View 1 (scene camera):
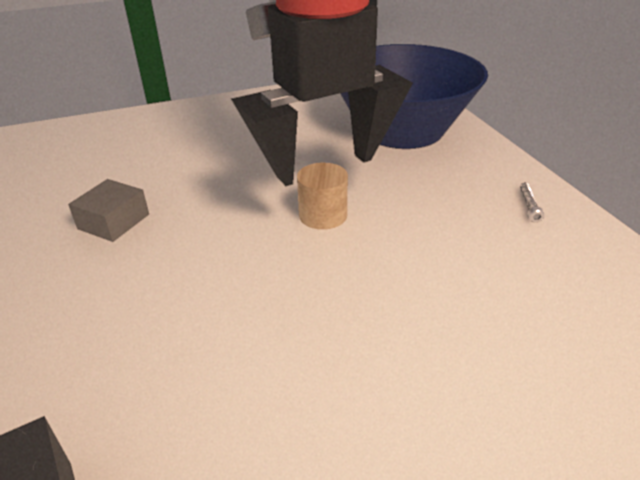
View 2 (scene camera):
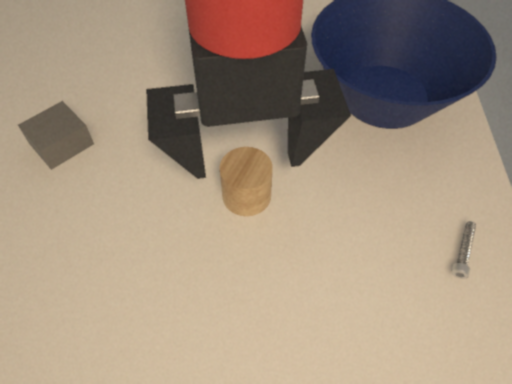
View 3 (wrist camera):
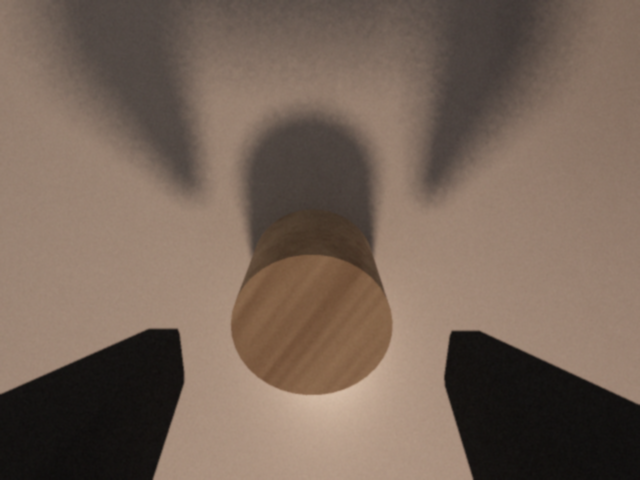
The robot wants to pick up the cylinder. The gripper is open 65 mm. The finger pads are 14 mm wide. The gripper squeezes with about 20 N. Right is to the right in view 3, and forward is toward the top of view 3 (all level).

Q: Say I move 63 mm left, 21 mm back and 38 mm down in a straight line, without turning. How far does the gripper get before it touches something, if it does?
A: About 16 mm
